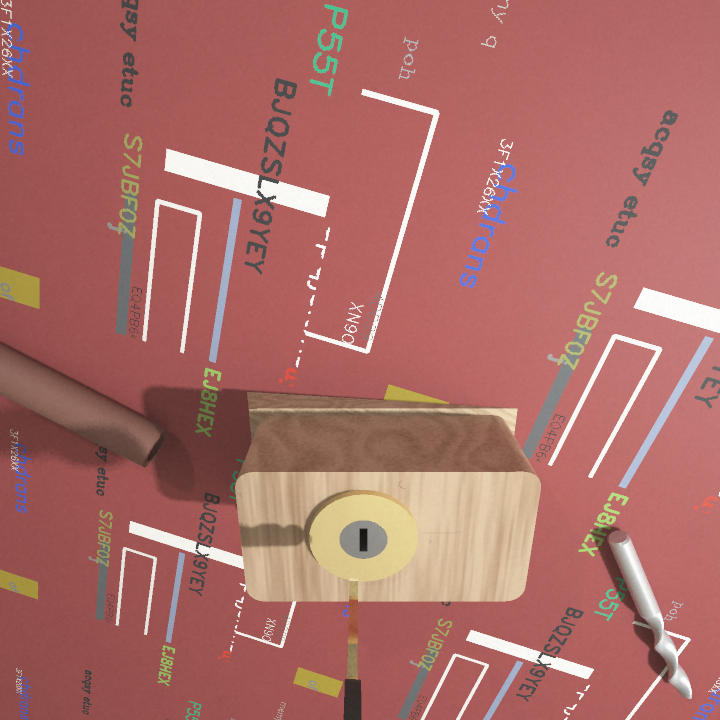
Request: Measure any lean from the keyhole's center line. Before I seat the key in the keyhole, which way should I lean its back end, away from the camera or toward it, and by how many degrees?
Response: Toward the camera, by 2 degrees.

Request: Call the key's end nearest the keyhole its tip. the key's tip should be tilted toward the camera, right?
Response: no

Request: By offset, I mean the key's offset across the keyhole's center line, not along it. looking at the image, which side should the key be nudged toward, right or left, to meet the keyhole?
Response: right
